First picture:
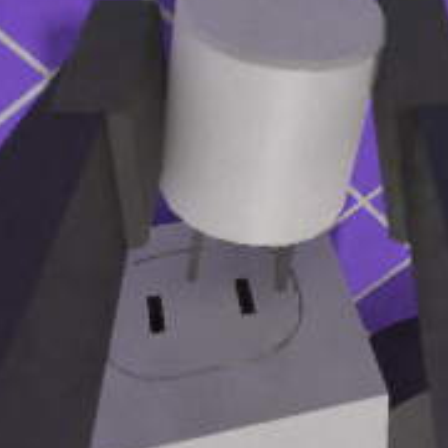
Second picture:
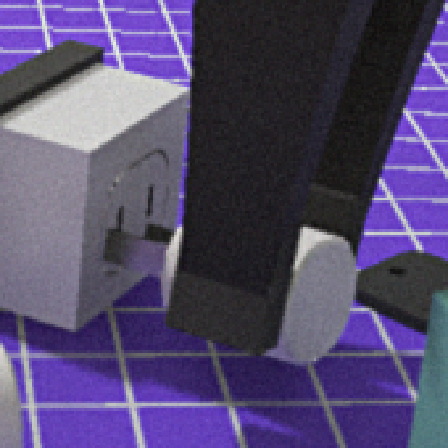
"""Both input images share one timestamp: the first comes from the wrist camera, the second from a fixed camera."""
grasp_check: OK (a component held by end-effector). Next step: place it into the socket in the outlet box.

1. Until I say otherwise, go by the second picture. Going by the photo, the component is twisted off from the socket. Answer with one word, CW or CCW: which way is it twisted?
CW
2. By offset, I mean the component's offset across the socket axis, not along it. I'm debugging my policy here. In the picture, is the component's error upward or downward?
Downward
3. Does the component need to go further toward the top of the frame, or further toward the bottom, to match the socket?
Further toward the top
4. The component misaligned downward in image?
Yes
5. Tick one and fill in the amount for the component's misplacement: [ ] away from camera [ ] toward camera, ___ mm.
Toward camera, 3.5 mm
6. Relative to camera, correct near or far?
Far
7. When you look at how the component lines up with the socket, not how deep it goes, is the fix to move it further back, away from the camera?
Yes
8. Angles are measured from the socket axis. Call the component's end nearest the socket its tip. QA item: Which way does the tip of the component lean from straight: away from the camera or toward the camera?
The tip leans 11° away from the camera.
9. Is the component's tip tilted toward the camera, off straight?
No.
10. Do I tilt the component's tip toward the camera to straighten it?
Yes.
